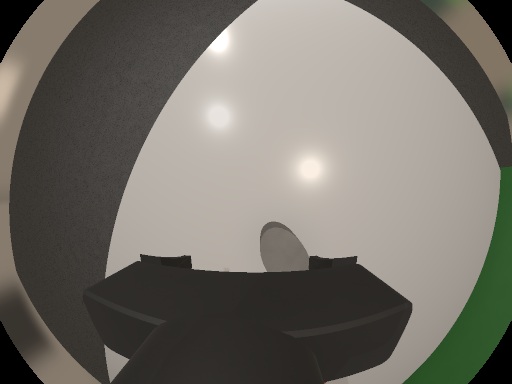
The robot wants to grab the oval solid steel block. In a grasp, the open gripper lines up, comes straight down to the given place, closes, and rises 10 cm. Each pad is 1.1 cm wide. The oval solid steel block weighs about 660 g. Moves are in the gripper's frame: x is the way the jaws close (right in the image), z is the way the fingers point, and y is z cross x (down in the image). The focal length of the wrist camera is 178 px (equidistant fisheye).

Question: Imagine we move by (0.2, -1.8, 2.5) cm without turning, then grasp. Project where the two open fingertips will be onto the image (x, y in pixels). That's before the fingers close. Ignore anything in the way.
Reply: (202, 233) and (305, 232)

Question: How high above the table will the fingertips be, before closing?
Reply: 4.1 cm

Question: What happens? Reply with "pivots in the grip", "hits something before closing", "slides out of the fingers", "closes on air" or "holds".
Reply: closes on air

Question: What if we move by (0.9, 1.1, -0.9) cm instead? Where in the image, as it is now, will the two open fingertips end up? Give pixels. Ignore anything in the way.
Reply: (199, 279) and (321, 278)

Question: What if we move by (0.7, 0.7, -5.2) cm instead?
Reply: (172, 305) and (341, 306)
